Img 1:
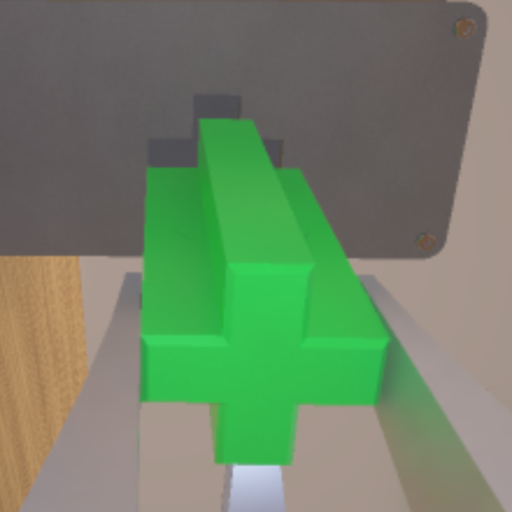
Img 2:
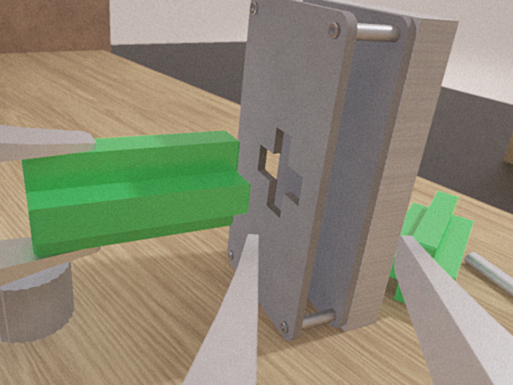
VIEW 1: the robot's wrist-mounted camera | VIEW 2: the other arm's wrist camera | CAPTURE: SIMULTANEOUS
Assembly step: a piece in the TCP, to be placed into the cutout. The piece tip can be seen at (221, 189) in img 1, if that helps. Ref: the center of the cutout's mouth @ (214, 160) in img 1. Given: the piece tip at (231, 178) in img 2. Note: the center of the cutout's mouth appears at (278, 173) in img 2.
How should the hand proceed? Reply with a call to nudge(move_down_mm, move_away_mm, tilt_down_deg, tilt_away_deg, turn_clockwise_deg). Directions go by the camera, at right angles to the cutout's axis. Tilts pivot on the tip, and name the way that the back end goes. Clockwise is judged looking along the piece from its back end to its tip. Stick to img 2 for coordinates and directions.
nudge(-0.1, 0.0, -1, 0, 0)

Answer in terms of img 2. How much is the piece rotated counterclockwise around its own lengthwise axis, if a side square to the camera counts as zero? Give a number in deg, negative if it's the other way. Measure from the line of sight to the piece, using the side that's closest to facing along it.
-27

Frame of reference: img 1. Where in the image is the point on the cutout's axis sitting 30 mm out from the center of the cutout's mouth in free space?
(226, 208)

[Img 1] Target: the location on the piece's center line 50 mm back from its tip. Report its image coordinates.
(247, 309)

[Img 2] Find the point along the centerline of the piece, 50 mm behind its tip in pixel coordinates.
(85, 194)

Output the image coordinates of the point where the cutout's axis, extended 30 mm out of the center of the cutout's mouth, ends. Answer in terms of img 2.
(203, 181)

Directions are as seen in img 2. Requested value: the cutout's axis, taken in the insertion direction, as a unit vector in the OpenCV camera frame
[0.89, -0.11, 0.44]

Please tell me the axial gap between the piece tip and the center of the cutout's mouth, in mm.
19.4 mm

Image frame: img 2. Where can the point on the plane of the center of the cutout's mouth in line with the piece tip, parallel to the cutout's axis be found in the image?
(278, 173)

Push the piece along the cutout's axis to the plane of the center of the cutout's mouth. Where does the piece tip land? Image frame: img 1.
(214, 160)
